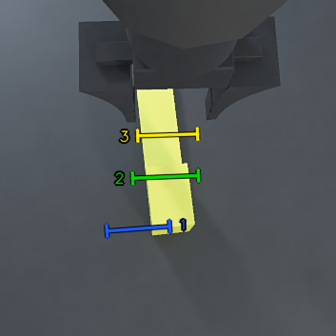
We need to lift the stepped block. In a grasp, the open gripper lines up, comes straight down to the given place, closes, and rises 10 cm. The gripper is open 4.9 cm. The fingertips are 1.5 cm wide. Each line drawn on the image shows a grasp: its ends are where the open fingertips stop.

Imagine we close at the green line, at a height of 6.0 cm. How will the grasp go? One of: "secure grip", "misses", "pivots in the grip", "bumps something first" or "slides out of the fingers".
secure grip
